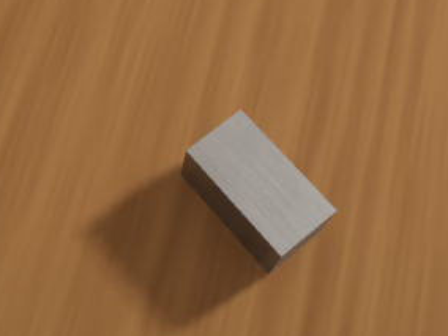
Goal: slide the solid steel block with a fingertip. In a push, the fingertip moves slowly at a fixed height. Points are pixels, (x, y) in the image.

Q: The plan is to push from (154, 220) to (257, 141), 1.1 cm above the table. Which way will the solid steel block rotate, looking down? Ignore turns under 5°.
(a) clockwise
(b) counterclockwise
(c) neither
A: a
